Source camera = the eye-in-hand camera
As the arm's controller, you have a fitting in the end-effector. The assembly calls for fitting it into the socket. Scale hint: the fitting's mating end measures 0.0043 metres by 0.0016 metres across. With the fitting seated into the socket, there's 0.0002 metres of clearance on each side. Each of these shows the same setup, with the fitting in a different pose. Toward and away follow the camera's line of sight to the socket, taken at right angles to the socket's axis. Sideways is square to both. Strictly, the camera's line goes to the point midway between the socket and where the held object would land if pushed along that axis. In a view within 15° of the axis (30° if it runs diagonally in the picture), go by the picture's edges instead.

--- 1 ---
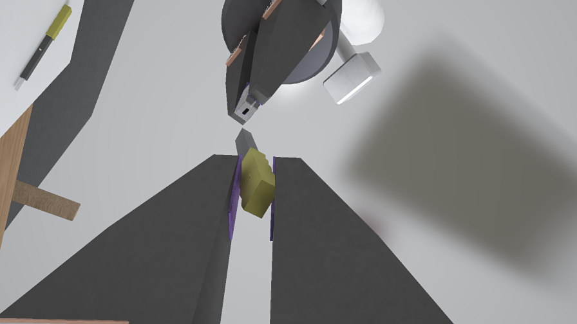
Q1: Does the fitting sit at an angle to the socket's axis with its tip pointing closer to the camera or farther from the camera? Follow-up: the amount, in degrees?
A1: Farther, 31 deg
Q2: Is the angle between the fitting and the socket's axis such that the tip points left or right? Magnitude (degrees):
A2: Left, 7 deg
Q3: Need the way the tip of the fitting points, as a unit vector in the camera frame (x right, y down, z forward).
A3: [-0.18, -0.27, 0.94]
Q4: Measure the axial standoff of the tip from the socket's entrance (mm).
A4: 17 mm

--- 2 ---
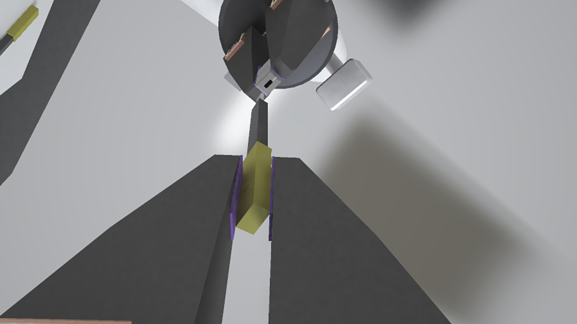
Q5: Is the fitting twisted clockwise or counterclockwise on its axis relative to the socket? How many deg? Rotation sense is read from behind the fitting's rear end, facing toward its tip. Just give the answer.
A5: Counterclockwise, 11 deg
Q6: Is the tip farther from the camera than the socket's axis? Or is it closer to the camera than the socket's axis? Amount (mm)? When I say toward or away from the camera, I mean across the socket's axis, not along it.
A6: Farther, 4 mm
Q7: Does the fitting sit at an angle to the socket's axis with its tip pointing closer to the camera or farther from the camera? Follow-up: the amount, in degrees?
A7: Farther, 2 deg
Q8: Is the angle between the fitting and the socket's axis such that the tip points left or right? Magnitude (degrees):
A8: Left, 2 deg
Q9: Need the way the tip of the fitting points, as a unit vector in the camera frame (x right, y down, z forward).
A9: [-0.05, -0.51, 0.86]
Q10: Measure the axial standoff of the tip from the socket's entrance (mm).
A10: 8 mm

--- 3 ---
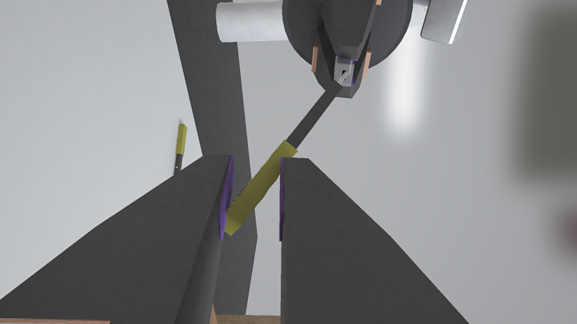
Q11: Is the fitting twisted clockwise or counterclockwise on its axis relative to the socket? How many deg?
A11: Clockwise, 30 deg
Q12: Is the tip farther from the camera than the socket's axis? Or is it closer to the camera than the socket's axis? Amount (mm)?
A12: Closer, 2 mm
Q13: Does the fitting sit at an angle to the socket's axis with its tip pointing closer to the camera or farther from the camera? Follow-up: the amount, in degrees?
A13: Closer, 6 deg
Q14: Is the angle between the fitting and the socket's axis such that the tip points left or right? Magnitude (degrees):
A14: Right, 21 deg
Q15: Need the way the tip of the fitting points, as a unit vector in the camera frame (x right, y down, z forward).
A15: [0.46, -0.62, 0.64]
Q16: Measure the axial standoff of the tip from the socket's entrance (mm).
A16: 6 mm

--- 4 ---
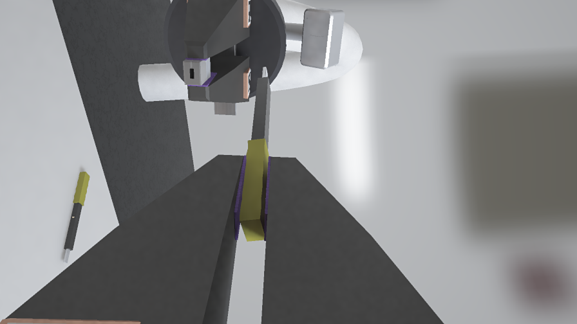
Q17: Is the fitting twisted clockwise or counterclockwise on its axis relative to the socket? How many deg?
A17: Counterclockwise, 11 deg
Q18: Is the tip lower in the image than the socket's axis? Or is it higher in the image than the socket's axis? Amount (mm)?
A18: Higher, 1 mm
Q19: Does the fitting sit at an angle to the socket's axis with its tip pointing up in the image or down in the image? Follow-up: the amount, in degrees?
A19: Up, 18 deg
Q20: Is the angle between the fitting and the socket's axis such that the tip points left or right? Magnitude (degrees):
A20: 0 deg
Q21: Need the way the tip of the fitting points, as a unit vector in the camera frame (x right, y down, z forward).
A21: [-0.01, -0.67, 0.74]
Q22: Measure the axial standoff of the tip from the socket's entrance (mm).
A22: 1 mm

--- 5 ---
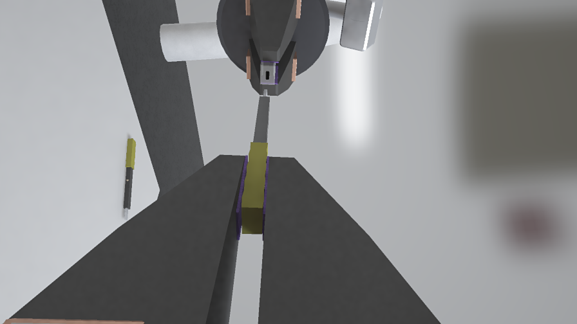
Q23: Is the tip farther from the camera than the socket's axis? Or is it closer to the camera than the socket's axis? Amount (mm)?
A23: 0 mm
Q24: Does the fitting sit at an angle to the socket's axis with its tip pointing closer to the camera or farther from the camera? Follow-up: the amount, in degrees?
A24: 0 deg
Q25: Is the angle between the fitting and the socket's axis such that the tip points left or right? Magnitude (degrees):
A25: 0 deg
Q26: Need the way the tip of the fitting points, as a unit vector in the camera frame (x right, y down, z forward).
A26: [-0.02, -0.53, 0.84]
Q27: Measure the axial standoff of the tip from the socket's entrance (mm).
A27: 26 mm

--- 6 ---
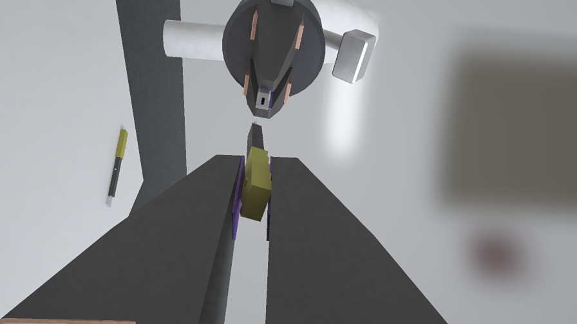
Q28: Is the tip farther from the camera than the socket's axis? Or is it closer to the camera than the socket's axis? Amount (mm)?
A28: Closer, 5 mm
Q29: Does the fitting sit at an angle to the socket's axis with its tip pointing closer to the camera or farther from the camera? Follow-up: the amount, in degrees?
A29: Farther, 14 deg
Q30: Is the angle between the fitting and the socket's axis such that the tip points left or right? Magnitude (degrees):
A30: Left, 3 deg
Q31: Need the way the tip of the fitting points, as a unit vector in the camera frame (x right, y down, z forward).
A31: [-0.10, -0.32, 0.94]
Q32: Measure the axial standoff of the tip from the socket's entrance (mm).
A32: 43 mm

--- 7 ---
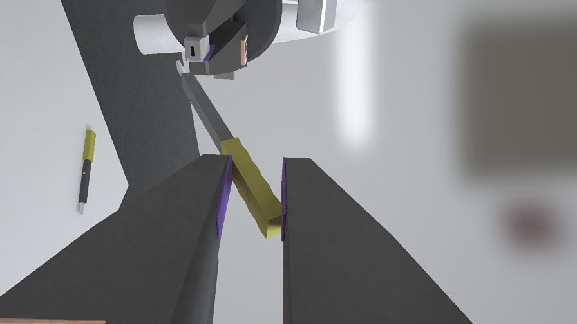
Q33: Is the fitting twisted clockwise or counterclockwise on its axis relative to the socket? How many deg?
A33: 0 deg
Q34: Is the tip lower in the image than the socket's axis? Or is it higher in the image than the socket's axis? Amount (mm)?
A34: Higher, 1 mm
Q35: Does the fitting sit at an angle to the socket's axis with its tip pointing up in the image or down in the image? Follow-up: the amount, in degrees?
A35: Up, 14 deg
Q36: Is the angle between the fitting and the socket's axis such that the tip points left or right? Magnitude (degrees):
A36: Left, 28 deg
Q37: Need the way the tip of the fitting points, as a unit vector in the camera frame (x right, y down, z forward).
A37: [-0.48, -0.66, 0.58]
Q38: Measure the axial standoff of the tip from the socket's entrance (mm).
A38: 27 mm

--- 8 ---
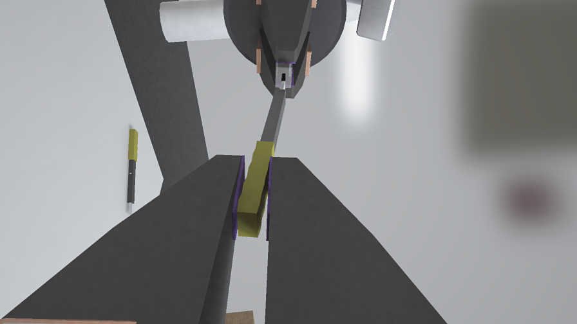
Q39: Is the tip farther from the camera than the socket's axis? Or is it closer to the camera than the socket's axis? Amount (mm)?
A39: 0 mm
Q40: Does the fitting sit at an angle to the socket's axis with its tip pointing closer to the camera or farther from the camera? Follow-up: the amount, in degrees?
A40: 0 deg
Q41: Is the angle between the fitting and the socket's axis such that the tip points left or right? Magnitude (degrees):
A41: Right, 6 deg
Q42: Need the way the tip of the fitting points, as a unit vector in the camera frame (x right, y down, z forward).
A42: [0.10, -0.59, 0.80]
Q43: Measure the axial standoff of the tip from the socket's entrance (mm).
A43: 8 mm
